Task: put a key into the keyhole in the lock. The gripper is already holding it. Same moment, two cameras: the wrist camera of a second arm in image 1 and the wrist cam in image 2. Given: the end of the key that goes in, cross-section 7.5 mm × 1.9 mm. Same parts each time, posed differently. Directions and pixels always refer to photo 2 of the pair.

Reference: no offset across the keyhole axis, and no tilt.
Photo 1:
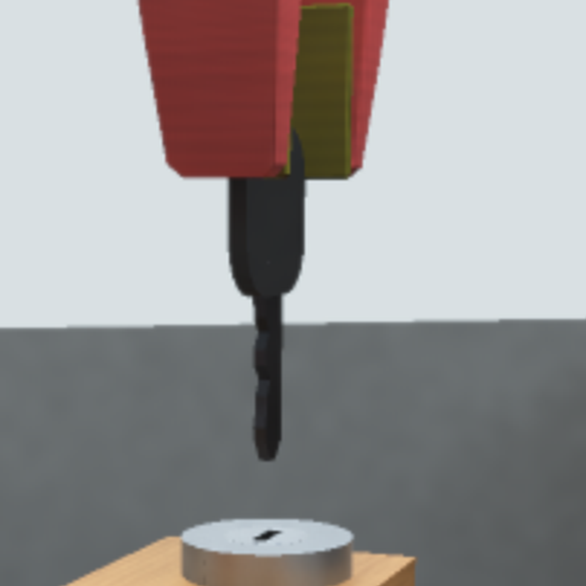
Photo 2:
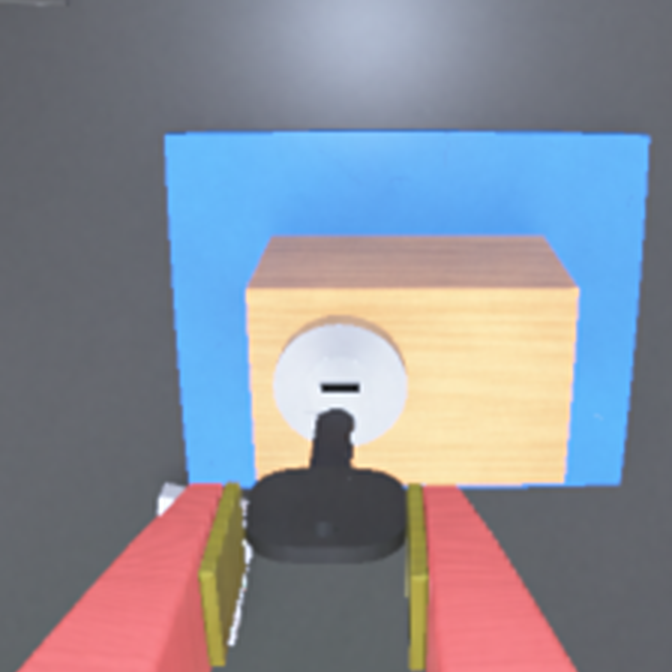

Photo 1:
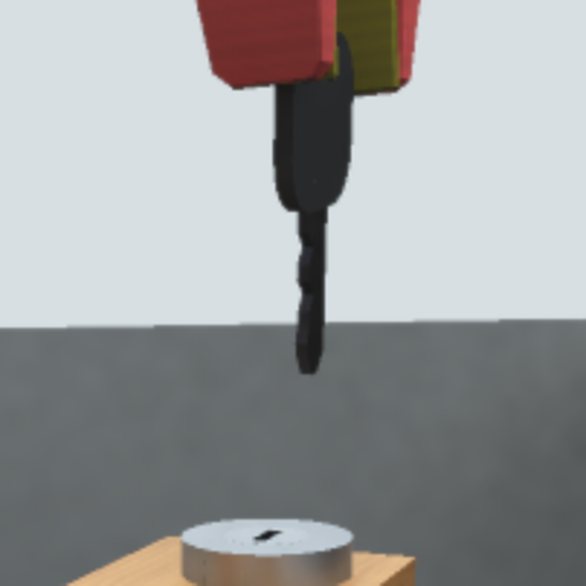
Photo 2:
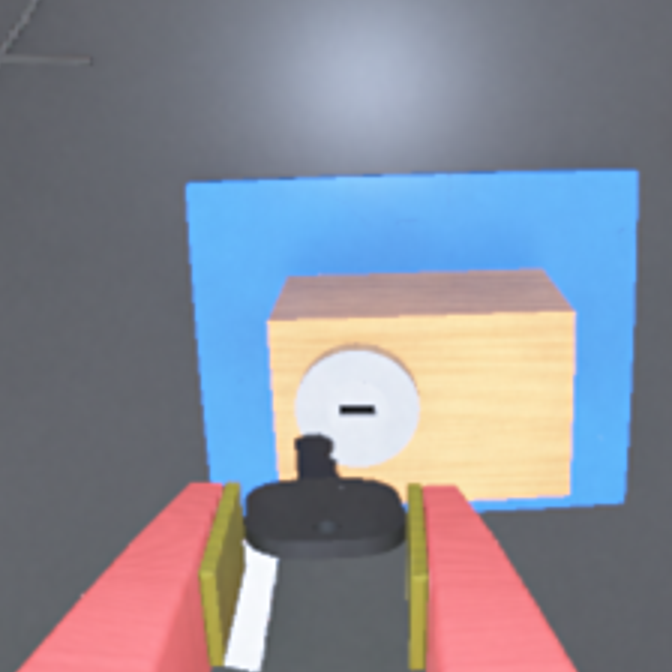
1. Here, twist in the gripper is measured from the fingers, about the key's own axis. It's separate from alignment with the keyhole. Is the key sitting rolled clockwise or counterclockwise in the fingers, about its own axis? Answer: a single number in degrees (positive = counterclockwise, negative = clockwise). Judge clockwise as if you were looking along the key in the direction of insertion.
0
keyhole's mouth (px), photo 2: (357, 410)
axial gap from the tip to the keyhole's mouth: 24.9 mm

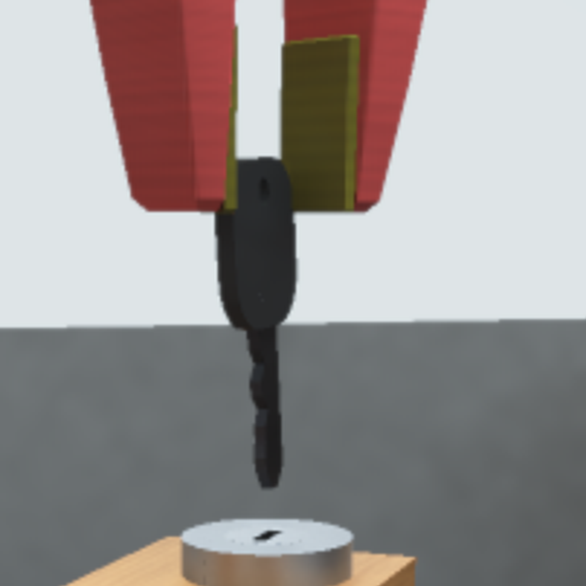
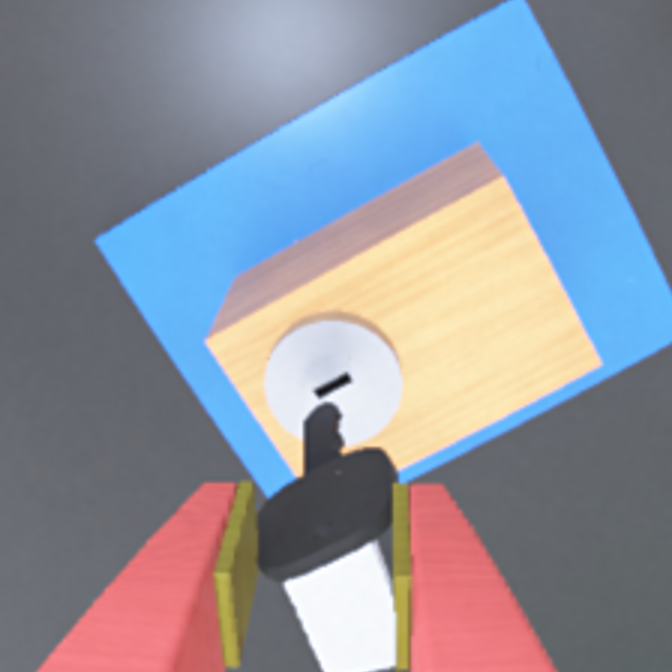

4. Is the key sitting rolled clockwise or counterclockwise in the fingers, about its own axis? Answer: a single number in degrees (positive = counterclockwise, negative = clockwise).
+29
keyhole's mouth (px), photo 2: (333, 385)
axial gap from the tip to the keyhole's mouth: 7.4 mm

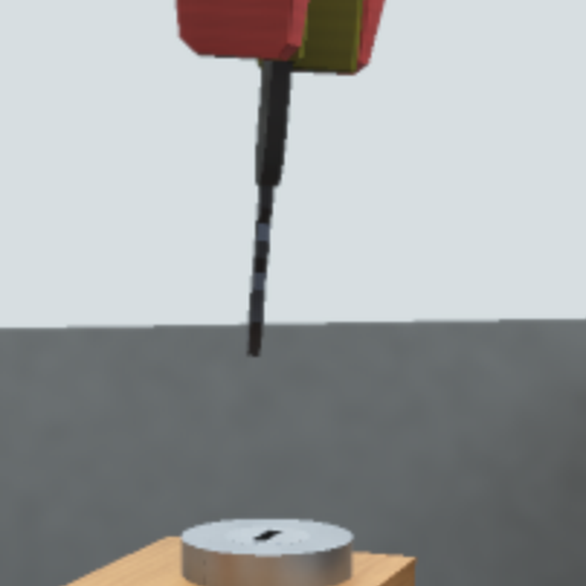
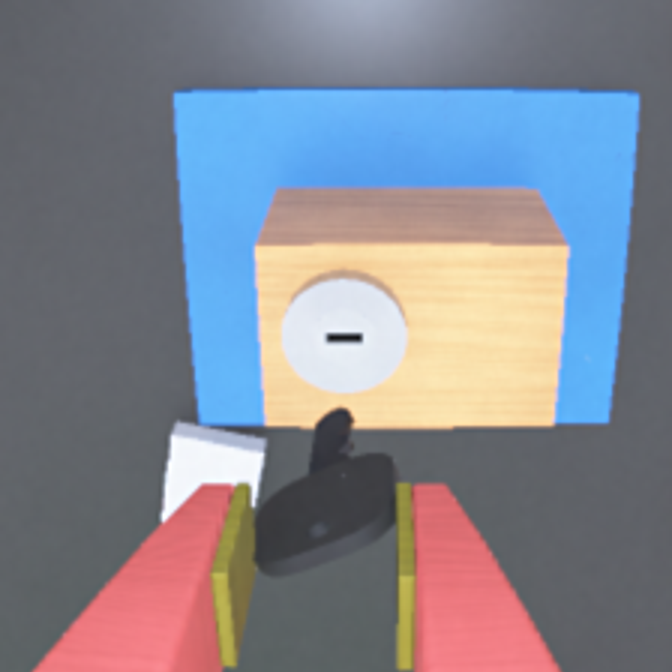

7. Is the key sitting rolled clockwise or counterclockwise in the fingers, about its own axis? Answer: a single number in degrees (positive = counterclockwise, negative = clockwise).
+24
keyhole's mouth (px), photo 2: (343, 337)
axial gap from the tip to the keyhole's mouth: 28.1 mm
